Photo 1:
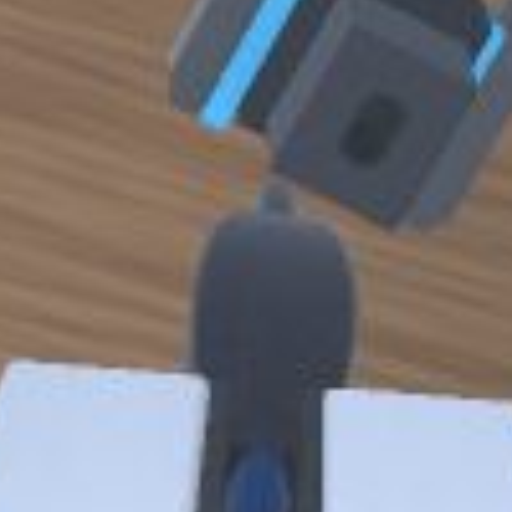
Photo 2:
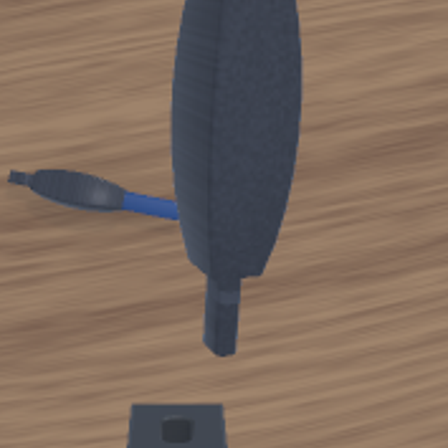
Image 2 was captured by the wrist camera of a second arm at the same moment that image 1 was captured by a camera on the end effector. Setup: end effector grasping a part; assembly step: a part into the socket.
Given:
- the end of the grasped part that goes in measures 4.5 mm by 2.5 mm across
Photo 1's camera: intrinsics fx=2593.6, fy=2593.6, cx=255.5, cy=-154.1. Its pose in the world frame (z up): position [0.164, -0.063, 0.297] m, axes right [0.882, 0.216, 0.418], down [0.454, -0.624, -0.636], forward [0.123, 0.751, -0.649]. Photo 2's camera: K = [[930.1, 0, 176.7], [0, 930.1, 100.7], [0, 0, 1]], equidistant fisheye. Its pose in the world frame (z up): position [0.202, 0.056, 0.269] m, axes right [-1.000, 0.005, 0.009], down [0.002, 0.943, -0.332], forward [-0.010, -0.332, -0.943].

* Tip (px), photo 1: (275, 213)
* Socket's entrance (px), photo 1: (373, 131)
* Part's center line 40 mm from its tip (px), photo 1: (256, 502)
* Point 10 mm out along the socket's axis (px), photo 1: (382, 186)
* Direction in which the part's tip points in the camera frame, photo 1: [0.03, -0.22, 0.97]
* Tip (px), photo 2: (219, 347)
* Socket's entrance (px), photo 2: (177, 428)
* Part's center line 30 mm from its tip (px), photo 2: (237, 54)
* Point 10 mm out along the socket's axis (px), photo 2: (177, 337)
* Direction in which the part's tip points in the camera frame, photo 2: [-0.05, 0.99, 0.16]
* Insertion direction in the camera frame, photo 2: [0.00, 0.99, 0.17]
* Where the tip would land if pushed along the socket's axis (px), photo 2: (218, 400)
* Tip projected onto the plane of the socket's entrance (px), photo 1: (273, 178)

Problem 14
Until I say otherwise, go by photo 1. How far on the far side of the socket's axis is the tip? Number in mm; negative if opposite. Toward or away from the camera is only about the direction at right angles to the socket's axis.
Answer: 2.6

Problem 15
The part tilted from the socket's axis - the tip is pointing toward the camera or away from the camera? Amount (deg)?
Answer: Away, 1.2°

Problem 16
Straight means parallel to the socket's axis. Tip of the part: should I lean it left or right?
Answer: Left.

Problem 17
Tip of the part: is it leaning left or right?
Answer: Right.

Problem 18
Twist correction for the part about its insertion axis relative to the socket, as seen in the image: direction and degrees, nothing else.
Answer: clockwise 21.1°

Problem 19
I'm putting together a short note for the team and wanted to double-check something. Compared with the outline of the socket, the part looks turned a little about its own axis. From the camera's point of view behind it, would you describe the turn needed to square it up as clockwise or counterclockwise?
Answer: Clockwise

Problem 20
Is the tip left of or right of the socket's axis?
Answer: Left
